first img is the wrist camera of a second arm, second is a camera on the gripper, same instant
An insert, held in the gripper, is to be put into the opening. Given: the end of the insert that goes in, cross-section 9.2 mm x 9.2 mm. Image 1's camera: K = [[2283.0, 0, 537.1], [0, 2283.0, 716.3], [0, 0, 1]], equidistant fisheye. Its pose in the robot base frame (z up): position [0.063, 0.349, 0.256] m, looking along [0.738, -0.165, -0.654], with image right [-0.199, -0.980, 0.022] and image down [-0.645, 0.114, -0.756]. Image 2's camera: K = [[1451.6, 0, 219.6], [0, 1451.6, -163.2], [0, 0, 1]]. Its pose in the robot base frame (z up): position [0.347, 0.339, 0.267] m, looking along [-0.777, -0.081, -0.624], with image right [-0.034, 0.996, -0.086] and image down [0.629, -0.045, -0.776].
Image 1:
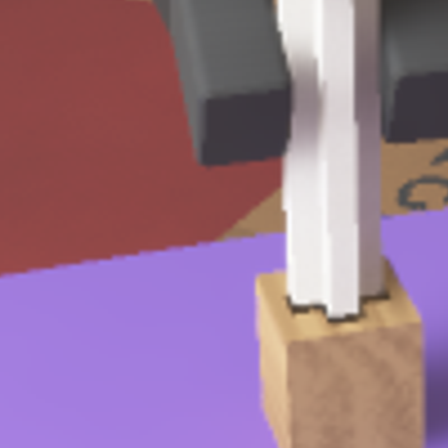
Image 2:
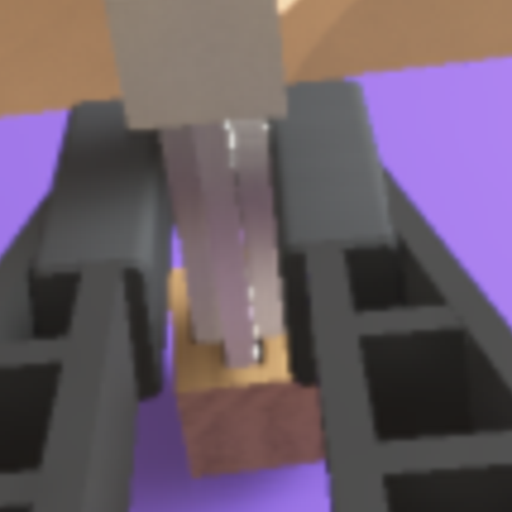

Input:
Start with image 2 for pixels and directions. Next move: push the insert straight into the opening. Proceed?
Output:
No. Turn the insert 2.2 degrees anticlockwise, as seen from its rear end. Move the insert 1 mm away from the viewer. Then slide it straight in.
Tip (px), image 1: (335, 292)
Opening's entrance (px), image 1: (337, 297)
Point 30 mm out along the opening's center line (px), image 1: (330, 28)
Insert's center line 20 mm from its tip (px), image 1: (330, 116)
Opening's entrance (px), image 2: (240, 320)
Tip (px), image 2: (241, 326)
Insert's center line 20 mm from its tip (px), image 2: (224, 202)
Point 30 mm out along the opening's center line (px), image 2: (214, 126)
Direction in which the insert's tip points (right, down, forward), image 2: [0.09, 0.78, 0.62]
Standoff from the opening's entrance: 0 mm
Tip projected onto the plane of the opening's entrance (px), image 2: (241, 327)
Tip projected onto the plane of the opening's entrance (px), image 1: (335, 293)
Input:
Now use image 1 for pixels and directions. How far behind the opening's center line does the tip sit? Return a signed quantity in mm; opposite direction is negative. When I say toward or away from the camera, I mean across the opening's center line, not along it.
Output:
1
